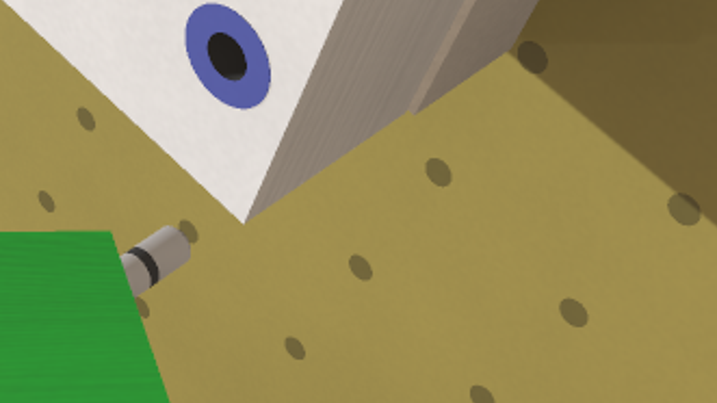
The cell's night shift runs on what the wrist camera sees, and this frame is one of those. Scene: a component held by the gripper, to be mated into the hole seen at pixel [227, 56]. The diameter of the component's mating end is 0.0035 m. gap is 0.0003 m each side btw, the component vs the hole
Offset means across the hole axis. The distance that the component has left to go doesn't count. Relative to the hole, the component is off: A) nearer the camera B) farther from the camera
B
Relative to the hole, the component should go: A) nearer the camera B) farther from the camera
A
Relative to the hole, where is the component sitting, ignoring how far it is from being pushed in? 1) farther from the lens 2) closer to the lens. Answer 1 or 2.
1
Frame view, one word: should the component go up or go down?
up
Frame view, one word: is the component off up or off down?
down
